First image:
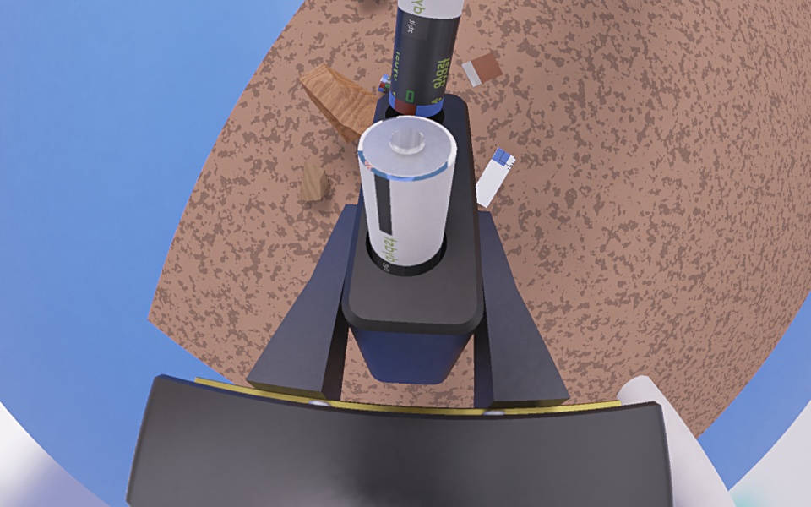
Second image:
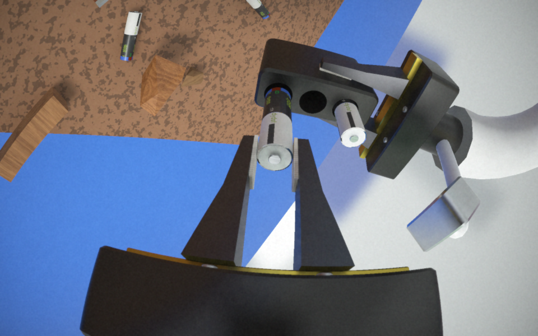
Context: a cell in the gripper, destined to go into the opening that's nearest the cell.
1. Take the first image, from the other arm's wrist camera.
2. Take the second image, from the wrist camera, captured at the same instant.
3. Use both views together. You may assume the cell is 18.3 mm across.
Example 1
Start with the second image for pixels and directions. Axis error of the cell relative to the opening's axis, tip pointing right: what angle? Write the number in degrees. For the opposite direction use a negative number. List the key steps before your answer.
Tip at (278, 98)
50 mm back along its center line: (275, 140)
If it were straight, that would be at (275, 146)
The difference has a component of 0.3 px right
At about 1.82 px/mm, that's 0.3 / 1.82 = 0.2 mm
Its tail end leans asin(0.2 / 50) = 0° that way
Final answer: 0
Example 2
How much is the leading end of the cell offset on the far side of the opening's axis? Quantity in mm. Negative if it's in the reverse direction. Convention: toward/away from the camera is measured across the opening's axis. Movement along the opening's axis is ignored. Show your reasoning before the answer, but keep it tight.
The second image: tip at (278, 98), opening at (278, 95)
The first image: tip at (415, 102), opening at (414, 114)
Let g be the gap along the axis, d the offset away from the second image's camera, and s the offset to the right in the second image
s ≈ 0.0 mm
In the second image it looks 2.6 mm out along the axis: 0.52 g + 0.85 d = 2.6
In the first image it looks 4.1 mm out along the axis: 0.8 g - 0.08 d - 0.59 s = 4.1
Solving: g = 5.1 mm, d = -0.1 mm
Final answer: -0.1
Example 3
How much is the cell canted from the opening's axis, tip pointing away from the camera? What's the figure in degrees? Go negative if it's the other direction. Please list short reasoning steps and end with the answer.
If it were straight, the cell would be seen about 32° from end-on
It's seen about 27° from end-on
Its tail end leans 32 - 27 = 5° closer to the camera, so its tip points farther from the camera
Final answer: 5
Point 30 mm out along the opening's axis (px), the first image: (416, 38)
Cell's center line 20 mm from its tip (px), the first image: (423, 51)
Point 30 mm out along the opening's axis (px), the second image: (276, 119)
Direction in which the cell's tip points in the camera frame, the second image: [0.06, -0.69, 0.72]
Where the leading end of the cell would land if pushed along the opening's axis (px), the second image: (278, 95)
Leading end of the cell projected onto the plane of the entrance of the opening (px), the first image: (415, 114)
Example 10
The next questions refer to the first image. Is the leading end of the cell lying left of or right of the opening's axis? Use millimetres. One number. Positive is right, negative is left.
0.1
